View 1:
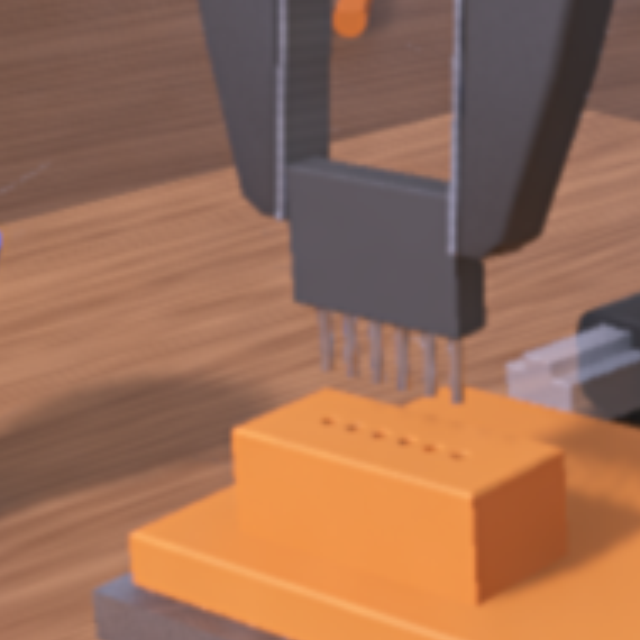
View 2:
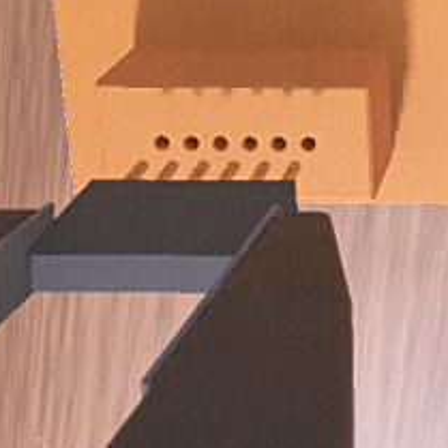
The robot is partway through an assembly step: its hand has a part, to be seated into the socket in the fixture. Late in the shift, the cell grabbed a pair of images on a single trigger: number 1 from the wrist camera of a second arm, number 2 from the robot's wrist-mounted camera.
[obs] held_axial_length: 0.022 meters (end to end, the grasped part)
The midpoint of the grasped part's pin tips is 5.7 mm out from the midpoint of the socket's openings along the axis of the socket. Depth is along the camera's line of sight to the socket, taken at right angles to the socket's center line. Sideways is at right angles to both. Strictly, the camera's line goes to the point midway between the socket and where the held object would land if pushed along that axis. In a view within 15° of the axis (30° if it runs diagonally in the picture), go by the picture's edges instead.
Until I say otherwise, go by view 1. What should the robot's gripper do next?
It's lined up and straight, so guide it straight in.
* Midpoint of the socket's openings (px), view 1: (394, 437)
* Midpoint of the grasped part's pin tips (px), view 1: (391, 385)
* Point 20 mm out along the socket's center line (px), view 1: (384, 252)
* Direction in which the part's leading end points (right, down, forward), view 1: [0.06, 0.96, 0.28]
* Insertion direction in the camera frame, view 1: [0.06, 0.96, 0.28]
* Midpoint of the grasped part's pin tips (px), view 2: (219, 165)
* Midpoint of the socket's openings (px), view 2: (234, 143)
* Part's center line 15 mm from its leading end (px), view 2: (170, 233)
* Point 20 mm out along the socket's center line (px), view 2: (172, 230)
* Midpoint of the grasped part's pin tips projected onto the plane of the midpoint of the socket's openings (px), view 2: (235, 143)
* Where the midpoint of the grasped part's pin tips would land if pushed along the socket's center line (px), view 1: (394, 437)
